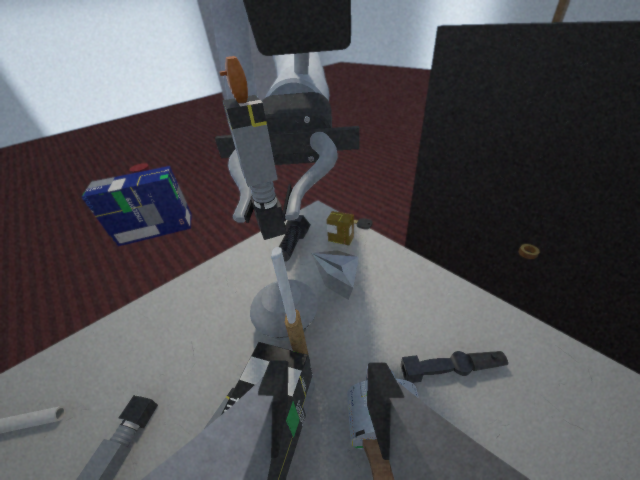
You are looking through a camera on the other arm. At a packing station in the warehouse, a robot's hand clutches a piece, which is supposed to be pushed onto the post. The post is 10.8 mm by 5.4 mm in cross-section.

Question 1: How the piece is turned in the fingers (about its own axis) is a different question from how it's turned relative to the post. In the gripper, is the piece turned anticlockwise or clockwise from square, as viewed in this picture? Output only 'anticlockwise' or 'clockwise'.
anticlockwise
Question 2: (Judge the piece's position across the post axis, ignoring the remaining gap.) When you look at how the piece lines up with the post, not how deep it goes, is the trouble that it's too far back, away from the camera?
Yes
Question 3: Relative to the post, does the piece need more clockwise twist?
Yes.
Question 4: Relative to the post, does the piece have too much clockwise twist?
No.
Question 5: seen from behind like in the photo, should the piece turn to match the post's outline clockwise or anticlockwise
clockwise
